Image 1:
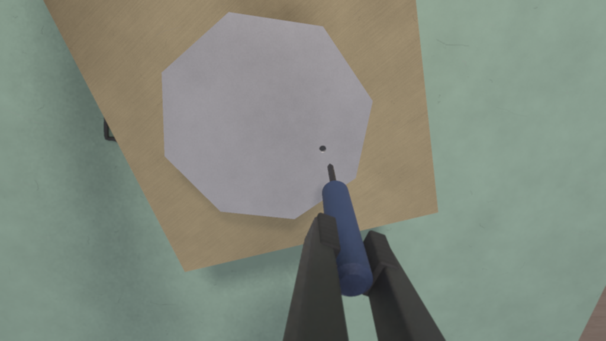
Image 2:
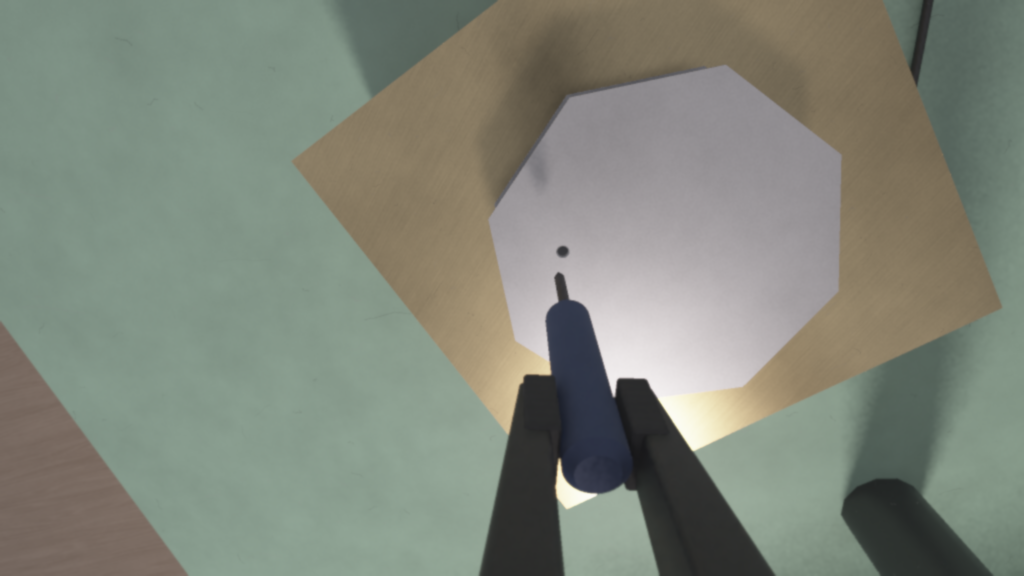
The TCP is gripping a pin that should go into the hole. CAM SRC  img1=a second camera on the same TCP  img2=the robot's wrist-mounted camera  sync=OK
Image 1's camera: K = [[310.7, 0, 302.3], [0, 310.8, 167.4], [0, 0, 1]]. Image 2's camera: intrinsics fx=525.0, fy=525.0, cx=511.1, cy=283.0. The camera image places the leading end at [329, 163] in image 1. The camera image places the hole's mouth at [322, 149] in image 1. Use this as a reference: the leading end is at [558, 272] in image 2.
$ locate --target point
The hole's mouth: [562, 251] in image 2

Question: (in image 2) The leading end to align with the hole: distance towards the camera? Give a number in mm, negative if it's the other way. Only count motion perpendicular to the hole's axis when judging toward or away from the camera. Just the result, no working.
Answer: -0.4

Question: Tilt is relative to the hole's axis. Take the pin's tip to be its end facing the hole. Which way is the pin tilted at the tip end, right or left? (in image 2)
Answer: Left

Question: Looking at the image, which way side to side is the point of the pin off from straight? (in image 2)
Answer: Left

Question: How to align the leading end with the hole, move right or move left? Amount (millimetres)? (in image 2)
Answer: 2.1 mm right

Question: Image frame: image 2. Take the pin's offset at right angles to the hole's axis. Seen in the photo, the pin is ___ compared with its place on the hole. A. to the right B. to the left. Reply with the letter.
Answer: B
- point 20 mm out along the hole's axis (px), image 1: [325, 161]
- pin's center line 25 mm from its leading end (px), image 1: [333, 182]
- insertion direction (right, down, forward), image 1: [-0.03, -0.38, 0.92]
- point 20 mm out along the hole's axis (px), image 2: [564, 271]
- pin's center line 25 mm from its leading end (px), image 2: [564, 304]
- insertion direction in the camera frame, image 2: [0.06, -0.37, 0.93]
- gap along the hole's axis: 21.9 mm
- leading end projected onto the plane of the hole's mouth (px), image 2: [556, 251]
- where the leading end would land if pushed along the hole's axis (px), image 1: [325, 150]

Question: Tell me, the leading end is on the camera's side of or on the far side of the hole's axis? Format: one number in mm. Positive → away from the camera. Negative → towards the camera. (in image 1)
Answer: 1.4
